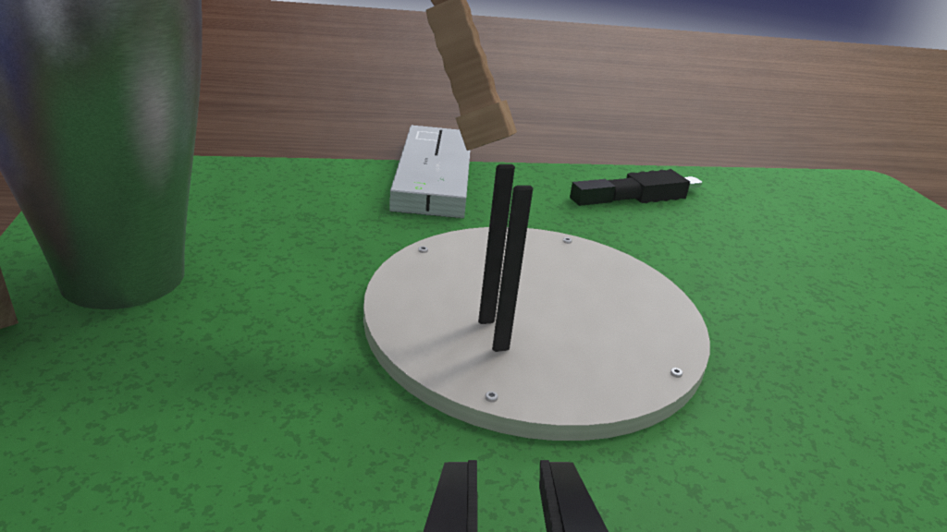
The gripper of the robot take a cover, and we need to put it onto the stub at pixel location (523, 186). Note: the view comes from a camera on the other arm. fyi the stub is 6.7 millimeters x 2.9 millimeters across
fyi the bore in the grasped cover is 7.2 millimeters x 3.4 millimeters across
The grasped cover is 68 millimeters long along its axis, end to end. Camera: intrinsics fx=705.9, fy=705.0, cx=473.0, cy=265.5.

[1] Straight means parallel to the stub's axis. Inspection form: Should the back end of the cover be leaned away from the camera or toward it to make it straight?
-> The back end should be leaned 17° toward the camera.

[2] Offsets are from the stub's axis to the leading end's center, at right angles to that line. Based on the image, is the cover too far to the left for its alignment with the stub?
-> Yes

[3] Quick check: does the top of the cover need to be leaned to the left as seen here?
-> No.

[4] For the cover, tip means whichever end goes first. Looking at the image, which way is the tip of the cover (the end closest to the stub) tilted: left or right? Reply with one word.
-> right

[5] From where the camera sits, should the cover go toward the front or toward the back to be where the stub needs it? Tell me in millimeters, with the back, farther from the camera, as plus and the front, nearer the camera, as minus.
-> -15 mm

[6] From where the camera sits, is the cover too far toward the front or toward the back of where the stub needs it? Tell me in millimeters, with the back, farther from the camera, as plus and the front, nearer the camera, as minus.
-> +15 mm

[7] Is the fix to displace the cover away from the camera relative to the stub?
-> No
